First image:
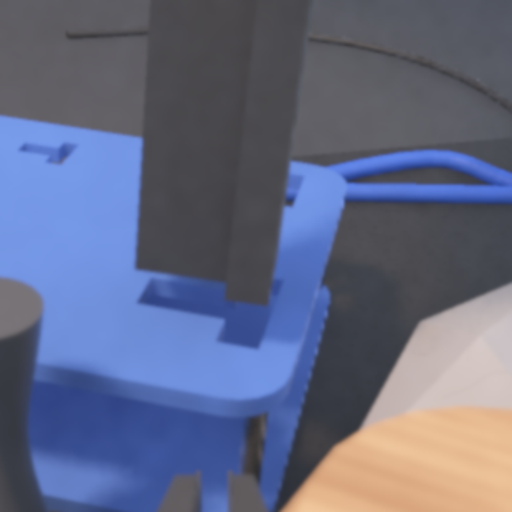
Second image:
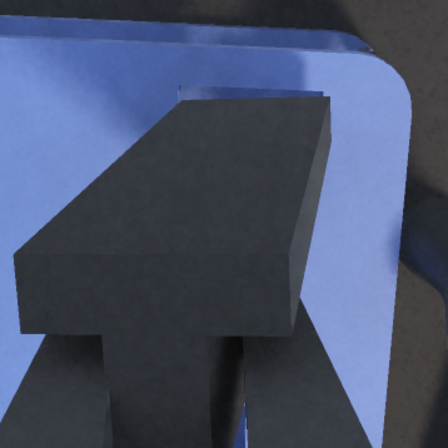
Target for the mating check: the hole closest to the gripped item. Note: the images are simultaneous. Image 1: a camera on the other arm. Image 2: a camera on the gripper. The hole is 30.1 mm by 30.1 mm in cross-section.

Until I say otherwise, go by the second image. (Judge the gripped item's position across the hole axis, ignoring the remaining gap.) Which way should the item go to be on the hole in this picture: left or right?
left

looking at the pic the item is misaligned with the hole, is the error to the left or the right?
to the right

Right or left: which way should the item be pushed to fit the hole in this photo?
It should be pushed to the left.

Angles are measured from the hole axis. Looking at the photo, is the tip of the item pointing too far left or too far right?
It's pointing too far right.

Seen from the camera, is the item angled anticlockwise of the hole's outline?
Yes

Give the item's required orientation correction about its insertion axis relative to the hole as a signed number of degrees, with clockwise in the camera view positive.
5.6°

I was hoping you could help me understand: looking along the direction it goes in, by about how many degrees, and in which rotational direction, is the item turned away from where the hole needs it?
5.6° counterclockwise
